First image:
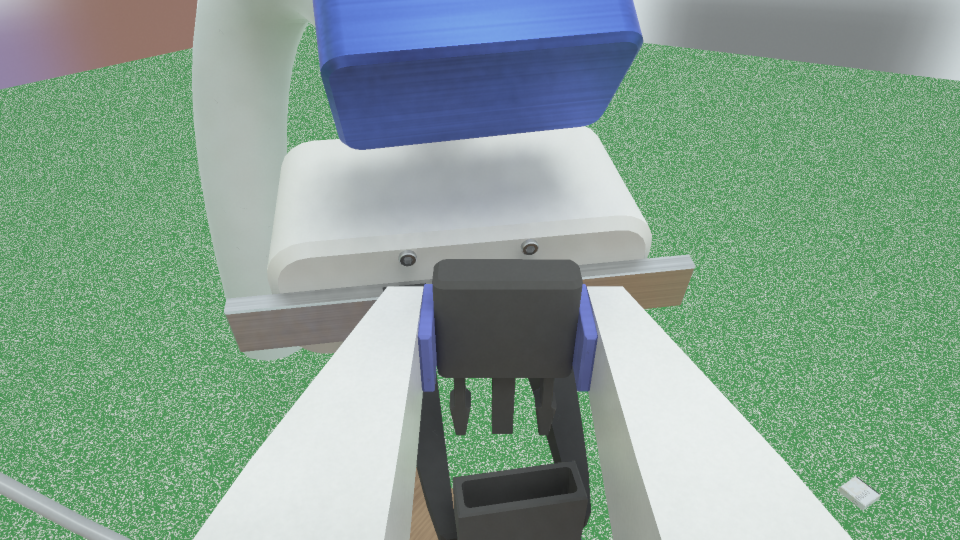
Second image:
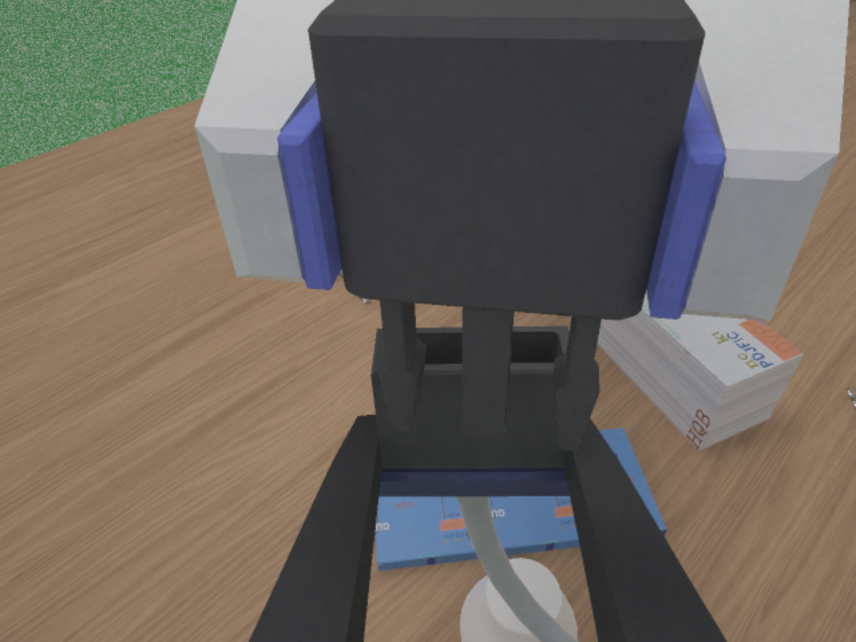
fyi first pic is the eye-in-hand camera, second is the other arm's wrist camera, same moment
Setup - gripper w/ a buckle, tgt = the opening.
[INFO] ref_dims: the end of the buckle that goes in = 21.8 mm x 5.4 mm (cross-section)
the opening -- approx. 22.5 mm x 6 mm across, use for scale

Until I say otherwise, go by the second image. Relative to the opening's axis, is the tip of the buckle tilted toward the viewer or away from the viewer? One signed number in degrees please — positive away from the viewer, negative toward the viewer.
0
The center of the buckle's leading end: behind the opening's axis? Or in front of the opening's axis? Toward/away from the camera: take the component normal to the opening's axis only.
In front
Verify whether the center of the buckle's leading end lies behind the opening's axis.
No
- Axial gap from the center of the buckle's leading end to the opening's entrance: 2 mm
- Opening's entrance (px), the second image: [472, 347]
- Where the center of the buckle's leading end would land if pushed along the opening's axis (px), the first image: [501, 430]
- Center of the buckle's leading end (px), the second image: [485, 421]
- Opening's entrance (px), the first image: [519, 486]
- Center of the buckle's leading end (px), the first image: [501, 425]
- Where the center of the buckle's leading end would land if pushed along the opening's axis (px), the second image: [485, 432]
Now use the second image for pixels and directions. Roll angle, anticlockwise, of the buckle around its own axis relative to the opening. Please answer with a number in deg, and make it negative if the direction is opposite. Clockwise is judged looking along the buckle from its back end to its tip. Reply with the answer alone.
-9
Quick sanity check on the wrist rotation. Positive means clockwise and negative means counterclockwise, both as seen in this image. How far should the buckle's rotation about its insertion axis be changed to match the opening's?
-9°
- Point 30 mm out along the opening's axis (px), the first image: [526, 380]
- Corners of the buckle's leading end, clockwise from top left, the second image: [402, 393], [578, 413], [578, 451], [391, 429]
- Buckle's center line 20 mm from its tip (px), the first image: [504, 357]
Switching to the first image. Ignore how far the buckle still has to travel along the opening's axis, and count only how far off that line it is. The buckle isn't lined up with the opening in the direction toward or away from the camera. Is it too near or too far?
Too far
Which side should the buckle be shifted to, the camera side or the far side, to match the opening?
The camera side, 13 mm.
